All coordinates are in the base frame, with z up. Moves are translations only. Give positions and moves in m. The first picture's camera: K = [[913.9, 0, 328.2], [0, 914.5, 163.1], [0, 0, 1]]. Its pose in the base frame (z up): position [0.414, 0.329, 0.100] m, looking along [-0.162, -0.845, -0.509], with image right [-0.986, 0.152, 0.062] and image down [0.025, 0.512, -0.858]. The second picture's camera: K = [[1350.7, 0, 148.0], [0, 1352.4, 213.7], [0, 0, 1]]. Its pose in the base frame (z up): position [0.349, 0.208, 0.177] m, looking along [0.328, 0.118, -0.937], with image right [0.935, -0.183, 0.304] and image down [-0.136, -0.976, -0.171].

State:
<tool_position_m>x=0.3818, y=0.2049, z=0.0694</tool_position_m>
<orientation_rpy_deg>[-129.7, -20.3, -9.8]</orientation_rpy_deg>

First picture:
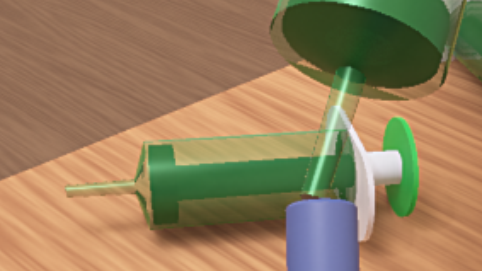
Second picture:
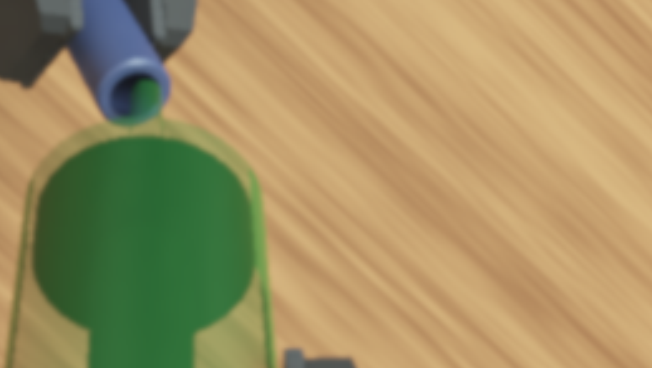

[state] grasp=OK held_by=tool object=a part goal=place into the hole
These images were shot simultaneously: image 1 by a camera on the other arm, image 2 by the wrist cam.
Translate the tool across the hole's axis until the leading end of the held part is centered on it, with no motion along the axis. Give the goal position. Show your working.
Now at x=0.3818, y=0.2049, z=0.0694
Move by x=-0.0011, y=-0.0005, z=-0.0005
x: 0.3818 - 0.0011 = 0.3807
y: 0.2049 - 0.0005 = 0.2044
z: 0.0694 - 0.0005 = 0.0689
Final answer: x=0.3807, y=0.2044, z=0.0689
